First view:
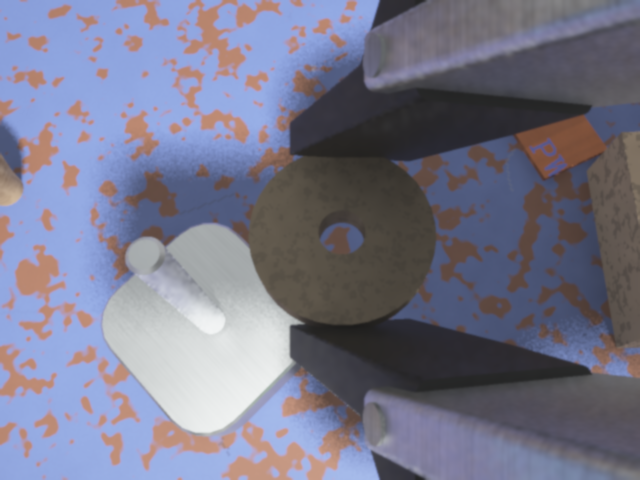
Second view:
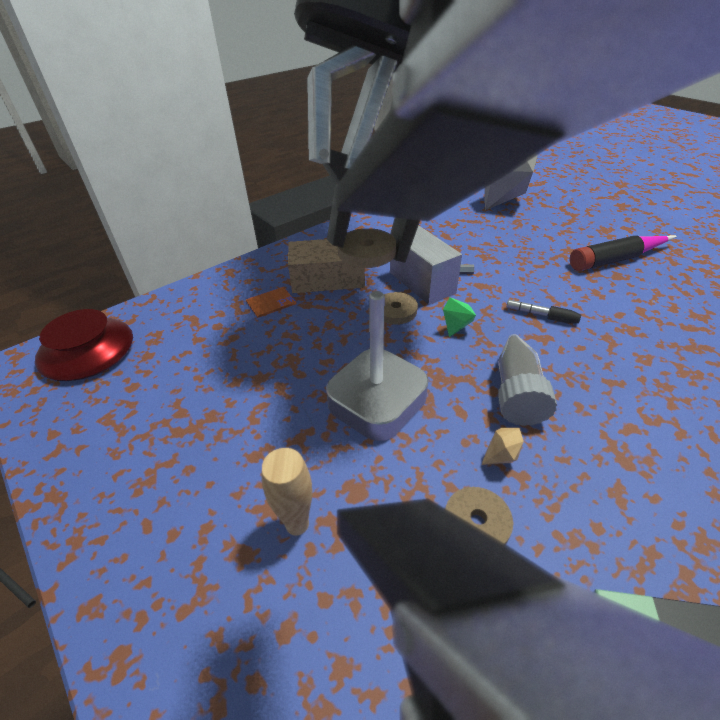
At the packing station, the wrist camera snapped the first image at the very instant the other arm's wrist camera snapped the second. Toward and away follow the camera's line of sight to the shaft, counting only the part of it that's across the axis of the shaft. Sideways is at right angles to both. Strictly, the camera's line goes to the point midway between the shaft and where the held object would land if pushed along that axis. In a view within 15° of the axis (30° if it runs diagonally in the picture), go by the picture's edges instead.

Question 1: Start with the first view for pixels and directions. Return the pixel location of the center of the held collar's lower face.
x=341, y=243
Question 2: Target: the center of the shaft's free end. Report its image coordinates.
x=143, y=254
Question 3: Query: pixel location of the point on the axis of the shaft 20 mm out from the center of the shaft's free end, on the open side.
x=102, y=213
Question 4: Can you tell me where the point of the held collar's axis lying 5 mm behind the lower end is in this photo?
x=341, y=234
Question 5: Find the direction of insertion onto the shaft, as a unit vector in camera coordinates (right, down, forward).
[0.03, 0.33, 0.94]
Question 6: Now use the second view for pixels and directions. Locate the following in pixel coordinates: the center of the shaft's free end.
x=376, y=294
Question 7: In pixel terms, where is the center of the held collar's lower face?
x=366, y=252
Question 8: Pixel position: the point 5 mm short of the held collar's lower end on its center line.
x=366, y=244
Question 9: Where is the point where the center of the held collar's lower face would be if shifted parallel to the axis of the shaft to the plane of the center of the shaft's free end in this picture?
x=366, y=255
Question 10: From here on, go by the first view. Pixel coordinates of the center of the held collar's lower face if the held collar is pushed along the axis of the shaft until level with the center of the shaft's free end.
x=341, y=247
